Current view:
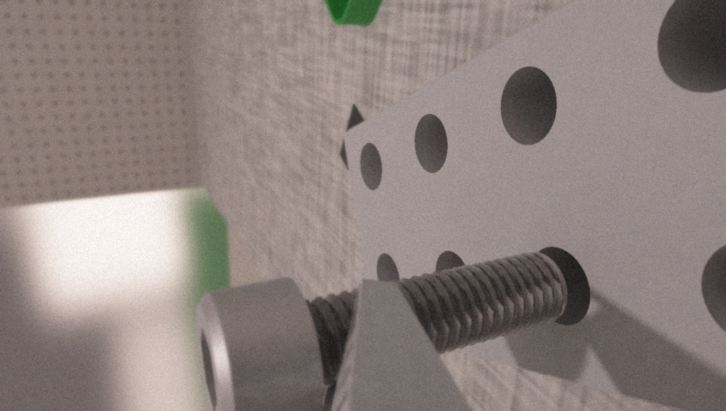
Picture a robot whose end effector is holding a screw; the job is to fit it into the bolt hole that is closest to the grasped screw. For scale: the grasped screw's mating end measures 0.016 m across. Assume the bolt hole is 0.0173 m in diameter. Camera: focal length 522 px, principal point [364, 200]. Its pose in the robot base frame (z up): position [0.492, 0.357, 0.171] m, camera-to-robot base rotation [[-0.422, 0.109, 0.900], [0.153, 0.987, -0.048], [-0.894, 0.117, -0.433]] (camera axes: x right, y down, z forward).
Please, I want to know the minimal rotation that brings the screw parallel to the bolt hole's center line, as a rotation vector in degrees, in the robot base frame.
[0, -1, 0]
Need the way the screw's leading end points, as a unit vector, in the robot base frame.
[-0.02, 0.00, -1.00]
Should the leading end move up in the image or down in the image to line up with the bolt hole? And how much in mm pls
0.8 mm down
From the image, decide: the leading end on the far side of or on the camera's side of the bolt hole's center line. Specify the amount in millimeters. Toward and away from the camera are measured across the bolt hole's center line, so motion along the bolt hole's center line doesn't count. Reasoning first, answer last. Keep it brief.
Leading end at [541, 285], bolt hole at [557, 285]
Gap along the axis ≈ 2.3 mm
Pushed straight in, it lands at [549, 284]
Its miss has a component of 7.2 px away from the camera
Scale that way ≈ 3.25 px/mm
Offset = 7.2 / 3.25 = 2.2 mm
=> 2.2 mm to the far side
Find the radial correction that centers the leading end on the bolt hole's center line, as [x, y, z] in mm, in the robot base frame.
[-2.3, 0.3, 0.0]
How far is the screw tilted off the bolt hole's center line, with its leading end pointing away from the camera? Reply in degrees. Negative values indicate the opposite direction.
-1
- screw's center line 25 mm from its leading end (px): [447, 309]
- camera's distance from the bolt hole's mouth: 12.3 cm
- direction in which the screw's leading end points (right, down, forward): [0.90, -0.12, 0.42]
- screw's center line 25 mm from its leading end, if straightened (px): [448, 309]
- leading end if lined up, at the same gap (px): [549, 287]
